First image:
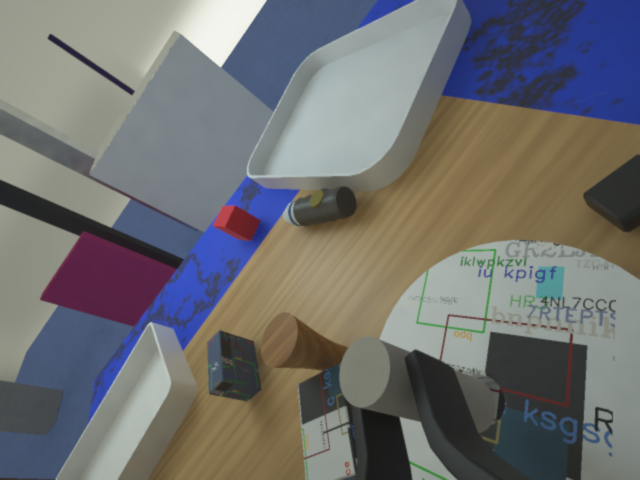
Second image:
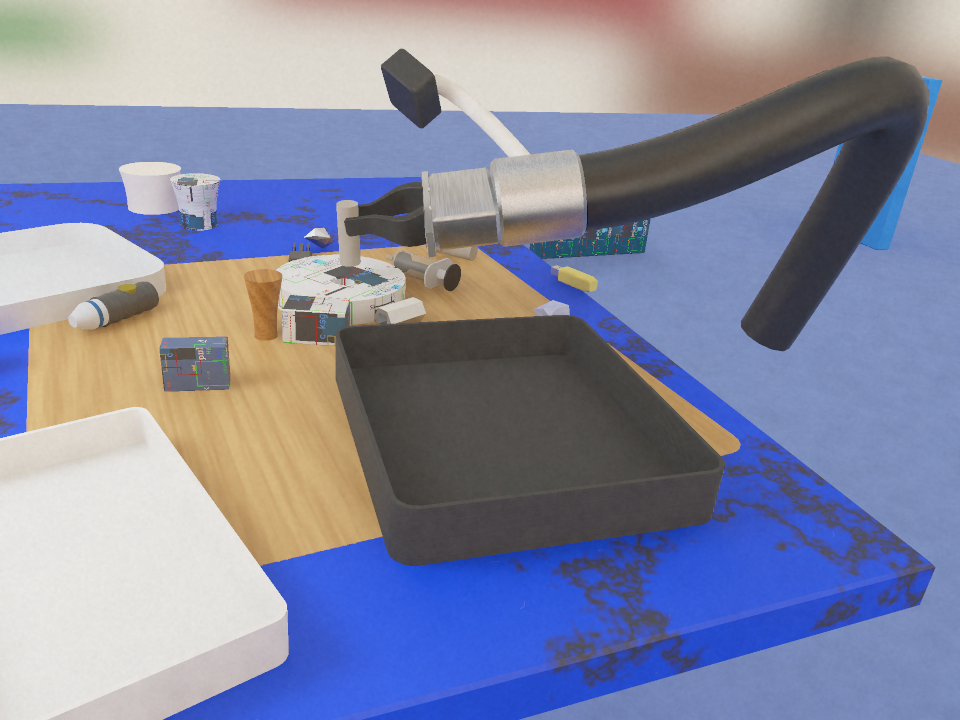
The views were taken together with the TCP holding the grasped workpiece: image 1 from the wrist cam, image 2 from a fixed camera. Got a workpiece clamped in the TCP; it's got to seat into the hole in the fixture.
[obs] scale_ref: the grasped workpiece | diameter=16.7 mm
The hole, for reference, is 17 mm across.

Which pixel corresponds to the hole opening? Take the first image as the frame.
(478, 398)
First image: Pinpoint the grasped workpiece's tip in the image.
(469, 404)
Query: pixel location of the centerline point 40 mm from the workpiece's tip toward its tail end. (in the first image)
(388, 378)
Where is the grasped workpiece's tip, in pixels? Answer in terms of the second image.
(350, 262)
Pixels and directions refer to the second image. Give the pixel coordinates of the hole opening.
(344, 280)
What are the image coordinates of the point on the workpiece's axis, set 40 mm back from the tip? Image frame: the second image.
(347, 215)
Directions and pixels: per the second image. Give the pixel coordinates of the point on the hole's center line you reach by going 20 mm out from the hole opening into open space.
(344, 257)
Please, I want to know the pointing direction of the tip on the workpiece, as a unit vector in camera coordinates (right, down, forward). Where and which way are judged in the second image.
[-0.03, 0.85, 0.52]
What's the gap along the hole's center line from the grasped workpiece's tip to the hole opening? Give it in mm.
15.3 mm
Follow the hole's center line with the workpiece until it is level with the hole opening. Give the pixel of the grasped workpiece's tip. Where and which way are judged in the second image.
(350, 280)
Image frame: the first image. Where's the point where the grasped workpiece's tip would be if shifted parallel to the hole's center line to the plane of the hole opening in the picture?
(488, 411)
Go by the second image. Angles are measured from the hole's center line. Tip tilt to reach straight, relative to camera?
5° toward the camera.
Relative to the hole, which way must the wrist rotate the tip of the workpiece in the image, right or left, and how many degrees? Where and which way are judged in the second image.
Left, 3 degrees
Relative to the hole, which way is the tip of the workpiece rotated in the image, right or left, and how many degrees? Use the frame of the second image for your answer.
Right, 3 degrees
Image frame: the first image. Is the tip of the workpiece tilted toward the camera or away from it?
toward
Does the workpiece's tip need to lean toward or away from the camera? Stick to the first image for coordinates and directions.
It needs to lean away from the camera.
